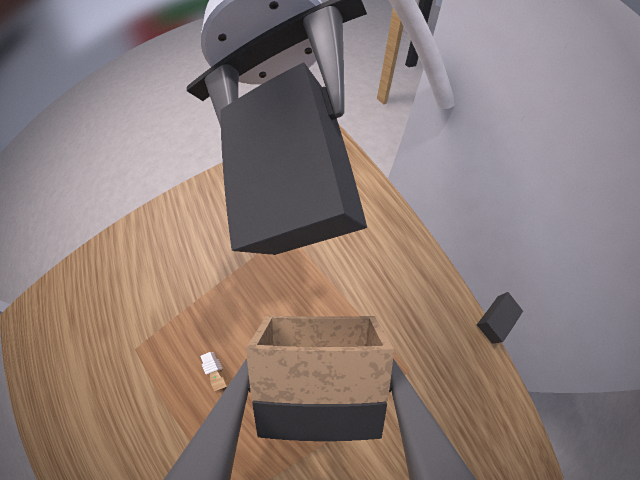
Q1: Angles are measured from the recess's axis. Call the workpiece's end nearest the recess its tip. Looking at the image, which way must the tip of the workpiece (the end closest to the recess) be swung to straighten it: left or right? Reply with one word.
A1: left
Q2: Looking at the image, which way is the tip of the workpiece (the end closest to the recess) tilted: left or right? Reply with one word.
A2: right
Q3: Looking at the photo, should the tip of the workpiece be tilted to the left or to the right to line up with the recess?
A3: To the left.
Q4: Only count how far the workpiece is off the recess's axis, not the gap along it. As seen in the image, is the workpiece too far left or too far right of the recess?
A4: Too far left
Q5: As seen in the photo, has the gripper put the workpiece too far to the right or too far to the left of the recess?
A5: It has put it too far to the left.
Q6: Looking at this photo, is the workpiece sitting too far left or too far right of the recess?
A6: It's sitting too far left.
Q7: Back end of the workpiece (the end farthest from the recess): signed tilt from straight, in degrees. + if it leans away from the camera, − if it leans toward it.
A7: 14°
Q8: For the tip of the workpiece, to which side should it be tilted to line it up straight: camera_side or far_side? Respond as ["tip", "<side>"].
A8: ["tip", "far_side"]
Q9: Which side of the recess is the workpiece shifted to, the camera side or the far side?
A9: The camera side, 2.5 mm.
